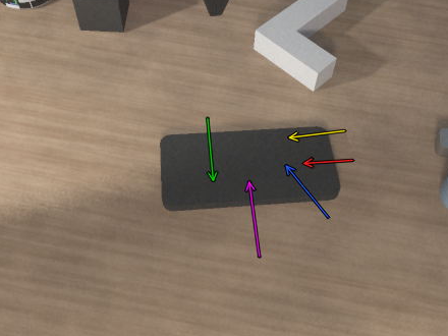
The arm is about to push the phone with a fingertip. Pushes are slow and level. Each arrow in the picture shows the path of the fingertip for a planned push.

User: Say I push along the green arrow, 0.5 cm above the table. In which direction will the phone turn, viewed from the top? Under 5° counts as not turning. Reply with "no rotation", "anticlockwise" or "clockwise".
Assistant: anticlockwise
